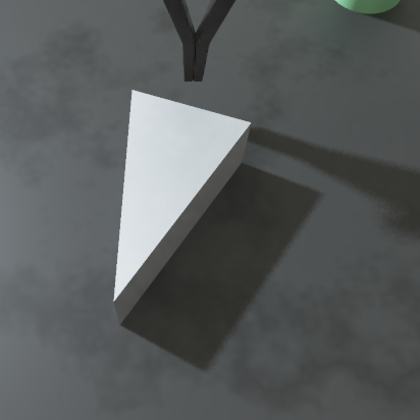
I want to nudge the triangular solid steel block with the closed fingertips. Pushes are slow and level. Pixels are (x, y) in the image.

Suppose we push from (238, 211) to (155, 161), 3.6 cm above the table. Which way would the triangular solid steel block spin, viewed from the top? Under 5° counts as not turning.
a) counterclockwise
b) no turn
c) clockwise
b
